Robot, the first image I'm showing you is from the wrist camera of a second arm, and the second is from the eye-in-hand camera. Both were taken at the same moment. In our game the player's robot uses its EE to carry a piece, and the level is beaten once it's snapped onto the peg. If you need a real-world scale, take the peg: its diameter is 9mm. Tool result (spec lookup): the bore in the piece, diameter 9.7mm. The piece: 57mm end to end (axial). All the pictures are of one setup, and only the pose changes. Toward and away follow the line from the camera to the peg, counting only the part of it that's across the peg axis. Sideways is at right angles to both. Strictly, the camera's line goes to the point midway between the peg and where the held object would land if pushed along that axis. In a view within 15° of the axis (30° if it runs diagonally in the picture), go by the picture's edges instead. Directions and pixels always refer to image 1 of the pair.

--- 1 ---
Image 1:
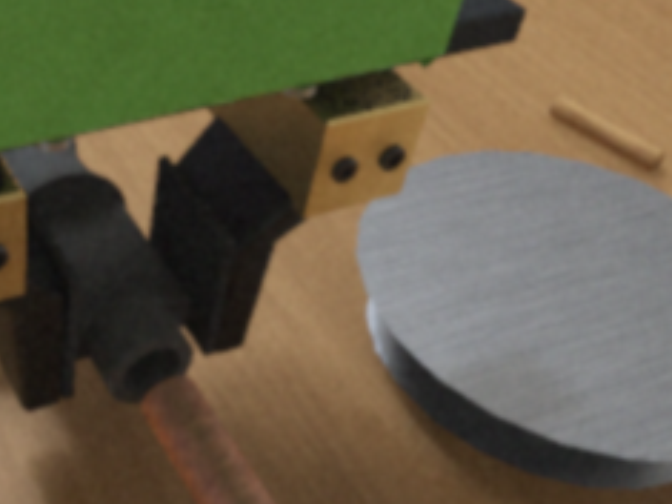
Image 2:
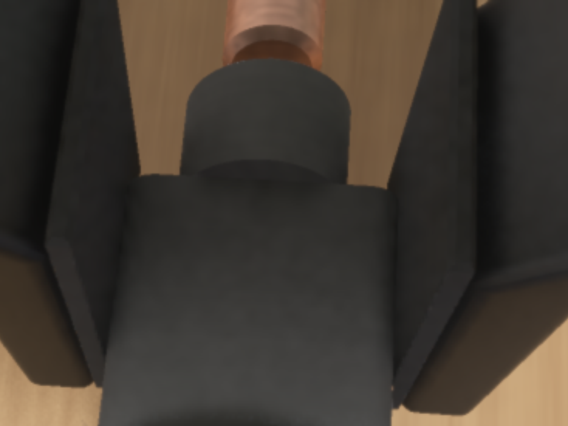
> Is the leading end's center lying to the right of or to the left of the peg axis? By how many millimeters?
0.0 mm

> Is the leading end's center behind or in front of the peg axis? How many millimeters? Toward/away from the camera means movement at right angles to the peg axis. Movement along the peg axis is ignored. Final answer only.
0.0 mm

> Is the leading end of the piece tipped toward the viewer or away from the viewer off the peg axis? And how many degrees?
0°

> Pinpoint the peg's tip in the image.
(166, 394)

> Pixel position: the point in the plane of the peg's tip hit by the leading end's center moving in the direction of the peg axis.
(166, 394)

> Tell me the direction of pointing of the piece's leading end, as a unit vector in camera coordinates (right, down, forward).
[0.41, 0.63, -0.66]

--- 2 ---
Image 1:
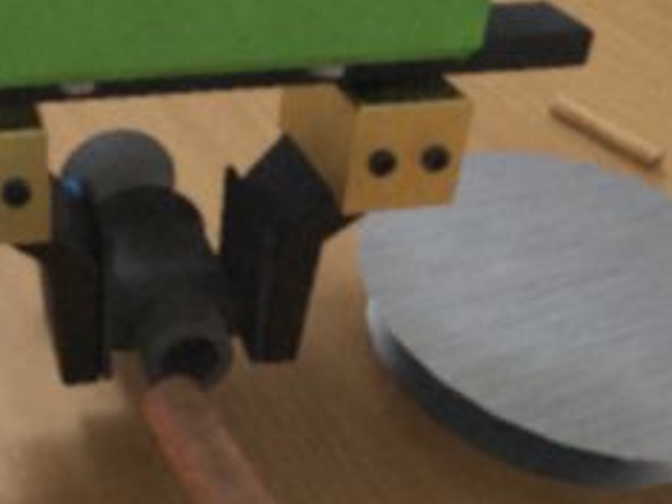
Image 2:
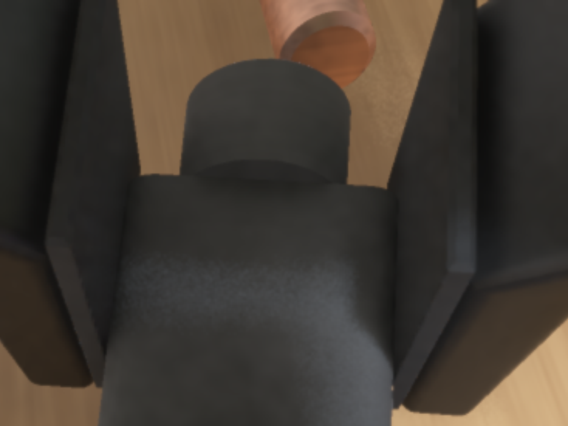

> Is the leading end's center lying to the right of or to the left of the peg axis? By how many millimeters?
Right, 5.6 mm

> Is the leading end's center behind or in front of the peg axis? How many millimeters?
Behind, 3.4 mm

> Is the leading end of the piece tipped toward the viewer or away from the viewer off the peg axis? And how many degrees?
Toward, 16°

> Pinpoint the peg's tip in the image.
(166, 394)

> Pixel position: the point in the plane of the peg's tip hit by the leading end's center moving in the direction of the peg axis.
(204, 383)

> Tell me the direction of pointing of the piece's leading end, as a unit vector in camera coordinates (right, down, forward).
[0.18, 0.53, -0.83]

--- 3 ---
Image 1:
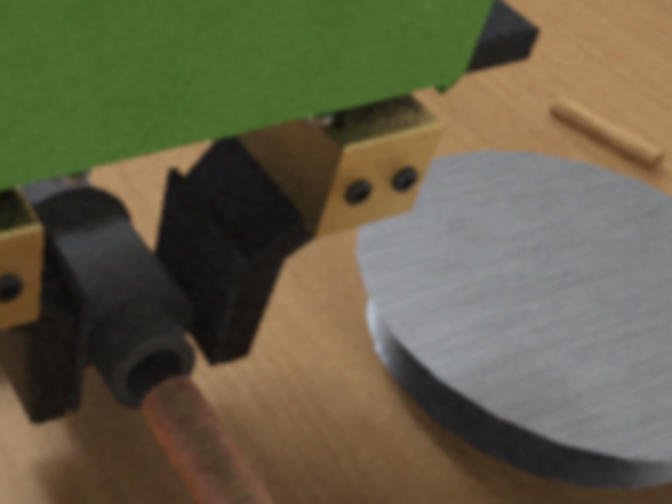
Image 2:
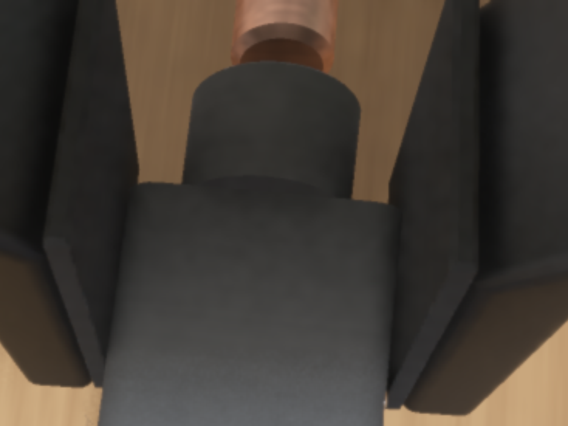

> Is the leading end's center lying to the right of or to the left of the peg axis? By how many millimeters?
Right, 0.1 mm

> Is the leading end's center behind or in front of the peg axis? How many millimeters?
Behind, 0.1 mm

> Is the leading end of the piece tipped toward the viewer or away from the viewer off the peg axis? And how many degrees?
Toward, 5°

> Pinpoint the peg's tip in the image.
(166, 394)

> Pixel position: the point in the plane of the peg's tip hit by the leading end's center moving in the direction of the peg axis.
(167, 393)

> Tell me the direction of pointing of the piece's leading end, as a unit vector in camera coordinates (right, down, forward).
[0.39, 0.57, -0.73]
